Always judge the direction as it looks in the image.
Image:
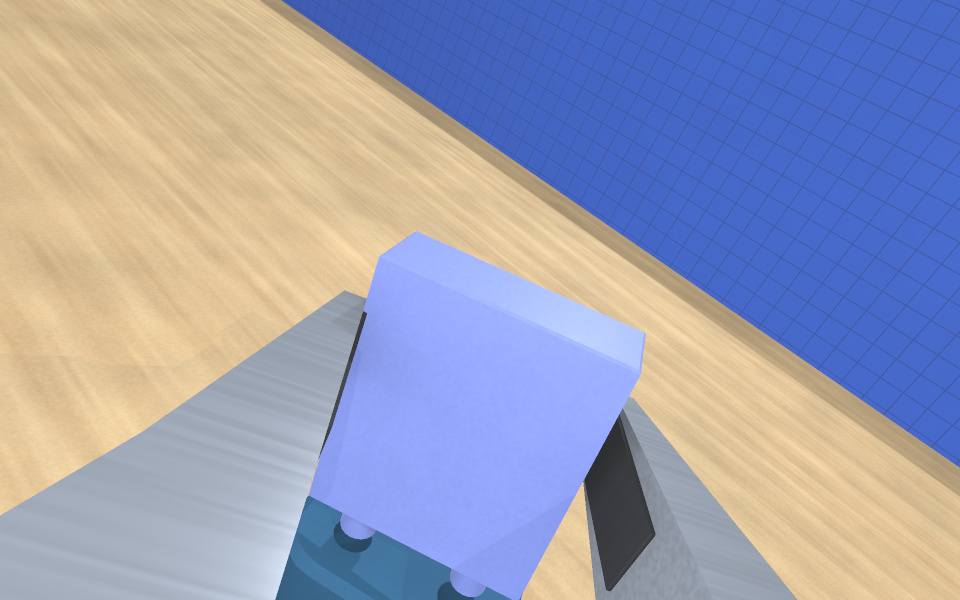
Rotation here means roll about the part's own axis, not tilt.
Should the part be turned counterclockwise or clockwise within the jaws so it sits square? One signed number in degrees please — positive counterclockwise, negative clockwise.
17.8
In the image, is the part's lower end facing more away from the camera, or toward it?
away
